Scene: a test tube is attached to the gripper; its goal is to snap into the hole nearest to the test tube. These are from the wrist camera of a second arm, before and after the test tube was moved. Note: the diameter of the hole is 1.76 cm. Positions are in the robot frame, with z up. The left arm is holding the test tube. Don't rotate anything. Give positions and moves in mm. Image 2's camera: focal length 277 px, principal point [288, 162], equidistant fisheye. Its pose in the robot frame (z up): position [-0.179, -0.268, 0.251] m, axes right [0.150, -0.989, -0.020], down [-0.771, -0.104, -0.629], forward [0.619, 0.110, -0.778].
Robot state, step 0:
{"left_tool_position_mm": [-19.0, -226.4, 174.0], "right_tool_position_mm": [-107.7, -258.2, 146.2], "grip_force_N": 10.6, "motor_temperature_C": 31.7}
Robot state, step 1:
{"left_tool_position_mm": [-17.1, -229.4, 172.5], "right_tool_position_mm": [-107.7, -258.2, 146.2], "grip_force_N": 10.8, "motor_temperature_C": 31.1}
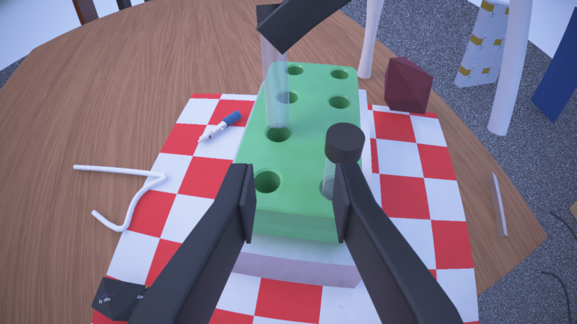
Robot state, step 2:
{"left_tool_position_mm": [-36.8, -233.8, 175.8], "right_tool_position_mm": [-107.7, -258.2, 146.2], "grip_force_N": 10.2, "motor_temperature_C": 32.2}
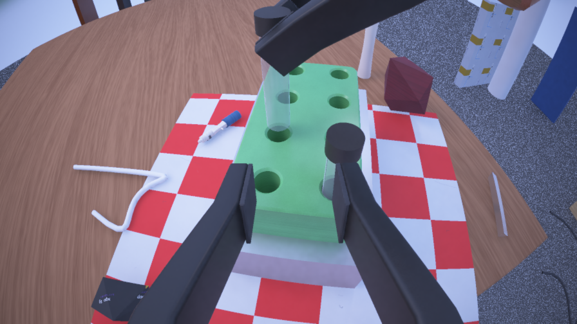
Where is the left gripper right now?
[-36.8, -233.8, 175.8]
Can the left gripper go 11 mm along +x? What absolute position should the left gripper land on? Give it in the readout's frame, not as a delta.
[-25.8, -233.8, 175.8]
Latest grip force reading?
10.2 N
